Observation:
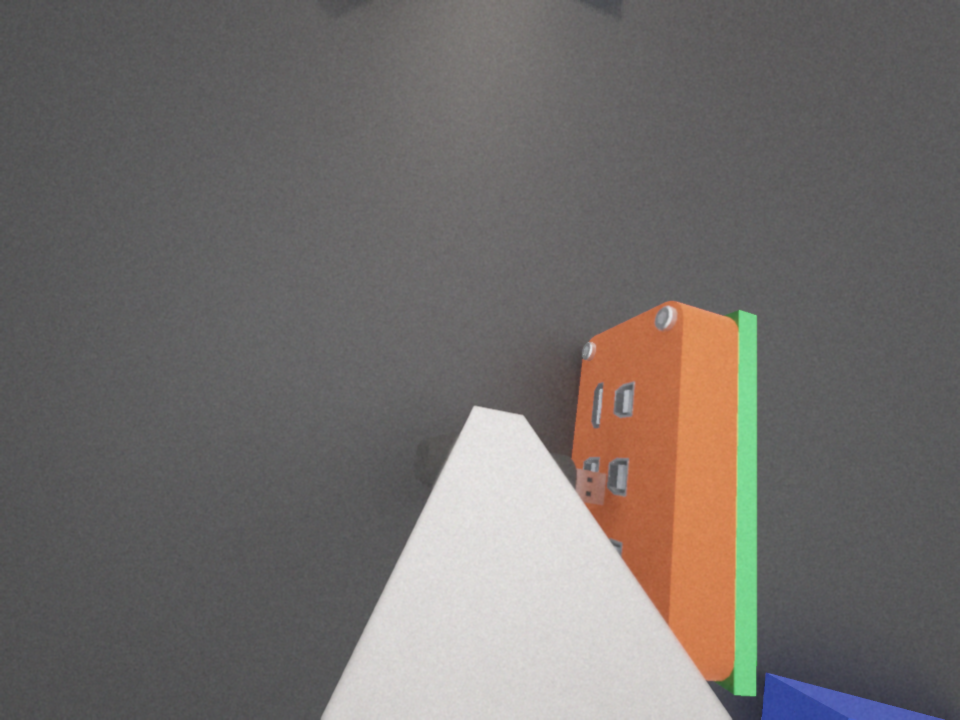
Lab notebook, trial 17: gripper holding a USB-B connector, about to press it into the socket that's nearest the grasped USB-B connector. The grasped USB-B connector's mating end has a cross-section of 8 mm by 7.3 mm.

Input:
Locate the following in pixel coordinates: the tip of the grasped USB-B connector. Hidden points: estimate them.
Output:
(595,487)
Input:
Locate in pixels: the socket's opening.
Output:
(617,476)
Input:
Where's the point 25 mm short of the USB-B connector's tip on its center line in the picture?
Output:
(519,475)
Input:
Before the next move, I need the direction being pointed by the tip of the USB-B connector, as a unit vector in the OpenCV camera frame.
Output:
[0.87, 0.25, 0.42]
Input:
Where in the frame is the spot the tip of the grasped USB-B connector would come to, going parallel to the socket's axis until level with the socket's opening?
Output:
(613,490)
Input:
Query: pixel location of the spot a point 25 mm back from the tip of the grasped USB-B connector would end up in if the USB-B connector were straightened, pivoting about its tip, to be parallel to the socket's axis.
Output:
(510,472)
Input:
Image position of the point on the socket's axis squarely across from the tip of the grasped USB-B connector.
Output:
(599,472)
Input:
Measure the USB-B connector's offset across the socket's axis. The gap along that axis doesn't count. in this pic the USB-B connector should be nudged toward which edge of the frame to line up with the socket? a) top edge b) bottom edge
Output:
a
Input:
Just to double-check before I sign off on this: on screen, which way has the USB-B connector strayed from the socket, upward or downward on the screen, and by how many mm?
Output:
Downward, 4 mm
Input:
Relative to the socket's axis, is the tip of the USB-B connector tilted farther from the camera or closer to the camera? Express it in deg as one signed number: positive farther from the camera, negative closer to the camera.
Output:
12
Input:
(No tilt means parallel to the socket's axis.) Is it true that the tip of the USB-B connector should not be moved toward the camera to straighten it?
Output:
No
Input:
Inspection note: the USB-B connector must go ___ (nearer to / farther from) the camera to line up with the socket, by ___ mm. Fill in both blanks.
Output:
Nearer to, 1 mm
